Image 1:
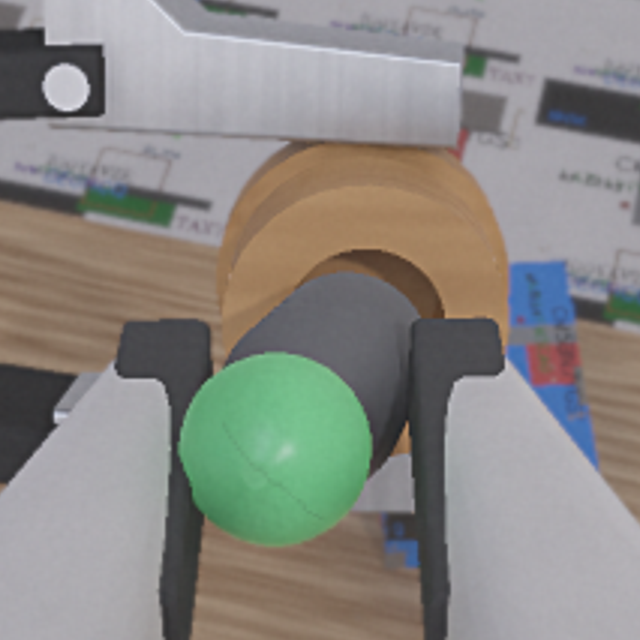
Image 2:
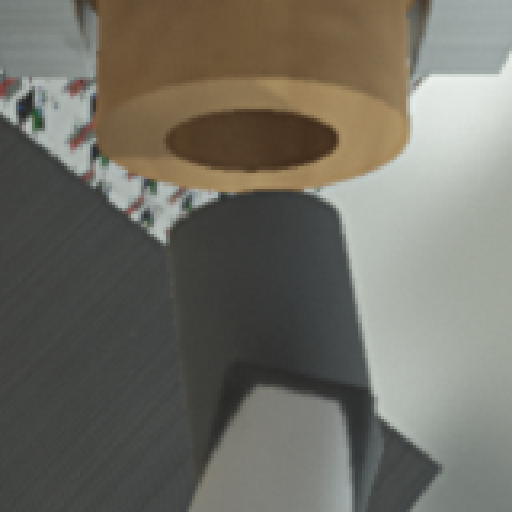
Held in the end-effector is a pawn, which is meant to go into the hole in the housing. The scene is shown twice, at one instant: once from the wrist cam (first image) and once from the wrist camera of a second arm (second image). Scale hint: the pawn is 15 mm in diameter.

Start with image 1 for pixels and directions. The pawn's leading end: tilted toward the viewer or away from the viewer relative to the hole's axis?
away

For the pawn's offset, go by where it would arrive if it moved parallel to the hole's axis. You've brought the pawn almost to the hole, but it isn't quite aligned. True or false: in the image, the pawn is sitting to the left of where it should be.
True

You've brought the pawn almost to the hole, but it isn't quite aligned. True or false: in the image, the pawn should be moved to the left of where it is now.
False
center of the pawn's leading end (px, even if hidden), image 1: [348, 353]
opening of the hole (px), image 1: [365, 326]
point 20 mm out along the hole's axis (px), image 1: [369, 400]
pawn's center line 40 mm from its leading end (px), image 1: [260, 468]
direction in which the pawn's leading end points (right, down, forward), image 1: [0.17, -0.17, 0.97]
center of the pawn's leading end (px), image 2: [253, 228]
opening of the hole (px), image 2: [252, 142]
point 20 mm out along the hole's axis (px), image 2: [253, 368]
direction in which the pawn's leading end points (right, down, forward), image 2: [-0.12, -0.92, 0.37]
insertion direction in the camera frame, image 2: [0.00, -0.98, 0.22]
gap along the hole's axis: 8.3 mm
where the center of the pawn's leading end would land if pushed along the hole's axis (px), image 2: [253, 135]
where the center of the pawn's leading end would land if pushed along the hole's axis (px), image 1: [347, 324]

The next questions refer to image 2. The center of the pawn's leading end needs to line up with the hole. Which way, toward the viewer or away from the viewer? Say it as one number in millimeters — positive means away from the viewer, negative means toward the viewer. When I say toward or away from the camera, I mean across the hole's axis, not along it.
1.7

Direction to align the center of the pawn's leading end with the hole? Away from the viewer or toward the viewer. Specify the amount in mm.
away, 1.7 mm
